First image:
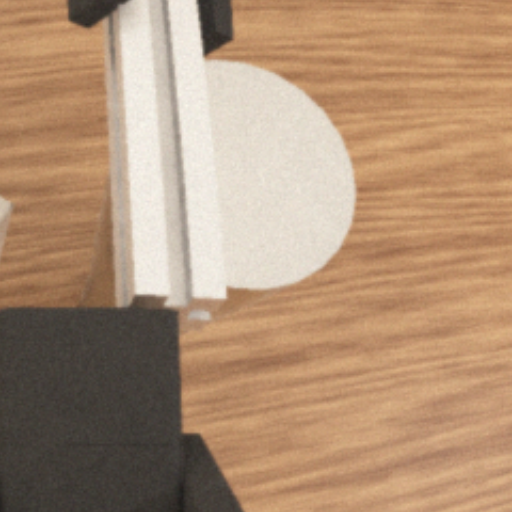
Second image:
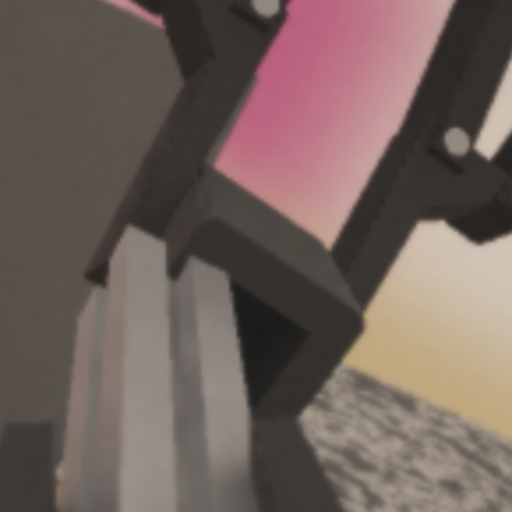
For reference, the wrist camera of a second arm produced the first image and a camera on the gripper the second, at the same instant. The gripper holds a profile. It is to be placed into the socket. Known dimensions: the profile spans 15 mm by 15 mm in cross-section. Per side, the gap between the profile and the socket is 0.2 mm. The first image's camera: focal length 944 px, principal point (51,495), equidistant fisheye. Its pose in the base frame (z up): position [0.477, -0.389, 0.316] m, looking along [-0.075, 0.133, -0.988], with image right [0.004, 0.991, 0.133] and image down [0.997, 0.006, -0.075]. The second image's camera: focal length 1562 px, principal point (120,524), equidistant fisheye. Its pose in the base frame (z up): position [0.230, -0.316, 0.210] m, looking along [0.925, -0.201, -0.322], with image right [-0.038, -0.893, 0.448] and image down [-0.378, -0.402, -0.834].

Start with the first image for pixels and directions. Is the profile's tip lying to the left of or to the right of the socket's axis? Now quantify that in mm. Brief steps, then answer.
Tip at (170,313), socket at (84,333)
Gap along the axis ≈ 3.4 mm
Pushed straight in, it lands at (170,333)
Its miss has a component of 86.8 px to the right
Scale that way ≈ 6.09 px/mm
Offset = 86.8 / 6.09 = 14.3 mm
Final answer: right, 14.3 mm
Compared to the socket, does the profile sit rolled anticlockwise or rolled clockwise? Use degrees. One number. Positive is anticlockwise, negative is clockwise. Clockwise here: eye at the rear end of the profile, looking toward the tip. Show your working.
Across its tip, its midline runs from (125,311) to (213,315)
Matched to the socket, that would run from (125,313) to (214,313)
So it's rolled about 7° anticlockwise
Final answer: 7
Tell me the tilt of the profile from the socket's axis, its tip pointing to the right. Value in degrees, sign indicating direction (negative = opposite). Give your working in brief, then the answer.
Tip at (170,313)
50 mm back along its center line: (152,68)
If it were straight, that would be at (157,59)
The difference has a component of 4.2 px to the left
At about 5.41 px/mm, that's 4.2 / 5.41 = 0.8 mm
Its rear end leans asin(0.8 / 50) = 1° that way, so its tip points to the right
Final answer: 1
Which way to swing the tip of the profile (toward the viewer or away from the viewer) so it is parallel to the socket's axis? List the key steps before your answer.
Tip at (170,313)
50 mm back along its center line: (152,68)
If it were straight, that would be at (157,59)
The difference has a component of 8.7 px away from the viewer
At about 2.87 px/mm, that's 8.7 / 2.87 = 3.0 mm
Its rear end leans asin(3.0 / 50) = 3° that way, so its tip points toward the viewer
Final answer: away
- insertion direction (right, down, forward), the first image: [0.01, 0.99, -0.12]
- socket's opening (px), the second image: (234,347)
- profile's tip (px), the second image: (152,296)
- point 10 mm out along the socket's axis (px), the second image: (240,370)
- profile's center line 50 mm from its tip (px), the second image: (155,454)
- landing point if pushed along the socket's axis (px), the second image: (151,289)
